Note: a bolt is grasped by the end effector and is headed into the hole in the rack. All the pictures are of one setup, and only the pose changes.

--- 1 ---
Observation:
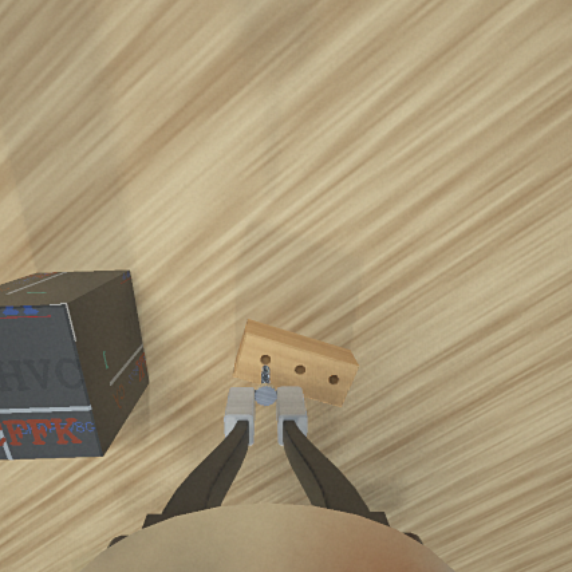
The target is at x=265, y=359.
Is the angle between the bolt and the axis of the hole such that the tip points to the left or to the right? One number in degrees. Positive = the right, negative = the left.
0.0
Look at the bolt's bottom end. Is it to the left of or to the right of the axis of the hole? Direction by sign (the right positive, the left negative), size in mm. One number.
0.0
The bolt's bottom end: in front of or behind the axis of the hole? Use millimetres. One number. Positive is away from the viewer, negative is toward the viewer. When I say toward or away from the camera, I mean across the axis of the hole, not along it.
0.0
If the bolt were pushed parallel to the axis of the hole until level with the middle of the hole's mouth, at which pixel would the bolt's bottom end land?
x=265, y=359

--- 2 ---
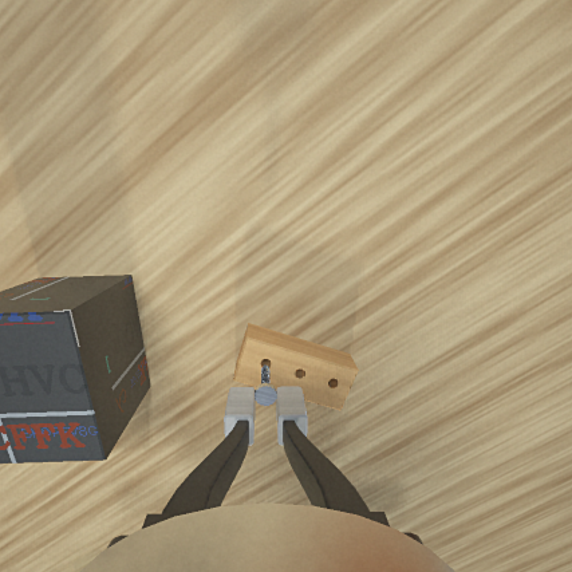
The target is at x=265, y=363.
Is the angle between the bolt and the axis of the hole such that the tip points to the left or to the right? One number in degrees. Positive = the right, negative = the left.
-0.1
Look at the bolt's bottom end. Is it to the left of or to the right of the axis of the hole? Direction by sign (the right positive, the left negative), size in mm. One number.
-0.2
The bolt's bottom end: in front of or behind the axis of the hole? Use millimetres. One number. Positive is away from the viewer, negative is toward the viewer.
-2.1
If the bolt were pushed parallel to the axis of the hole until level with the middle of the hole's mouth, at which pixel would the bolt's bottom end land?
x=265, y=358

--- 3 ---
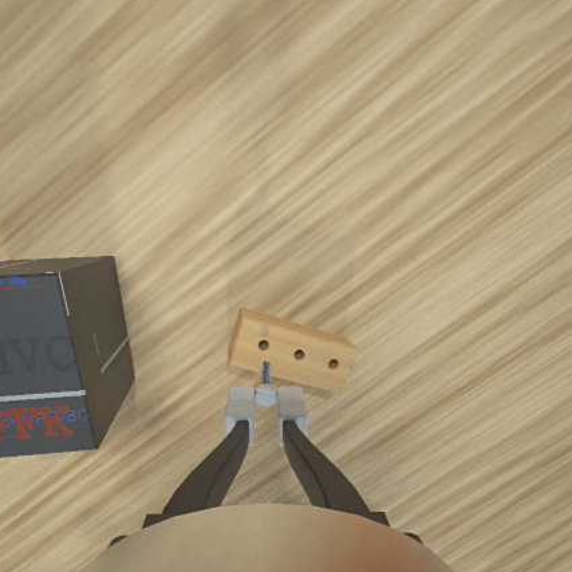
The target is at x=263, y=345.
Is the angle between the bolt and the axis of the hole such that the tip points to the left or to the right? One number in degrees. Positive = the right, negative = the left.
8.8
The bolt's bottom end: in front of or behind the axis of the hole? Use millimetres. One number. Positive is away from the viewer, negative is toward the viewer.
5.5
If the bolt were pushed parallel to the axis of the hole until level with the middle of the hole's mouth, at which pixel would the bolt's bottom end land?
x=264, y=360

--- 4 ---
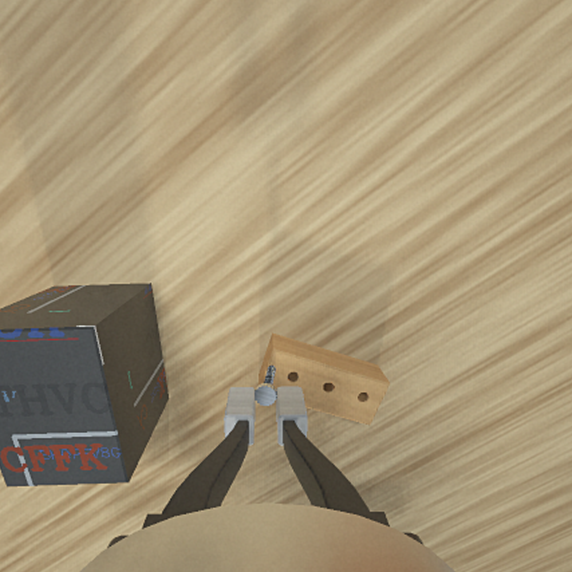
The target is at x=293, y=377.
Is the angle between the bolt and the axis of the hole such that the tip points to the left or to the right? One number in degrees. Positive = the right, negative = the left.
5.9
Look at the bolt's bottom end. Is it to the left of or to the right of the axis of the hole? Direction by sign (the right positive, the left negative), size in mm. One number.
-7.5
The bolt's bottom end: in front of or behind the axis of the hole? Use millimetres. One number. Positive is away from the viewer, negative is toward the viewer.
-4.3
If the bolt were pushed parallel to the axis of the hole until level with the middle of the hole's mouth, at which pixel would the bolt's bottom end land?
x=271, y=368
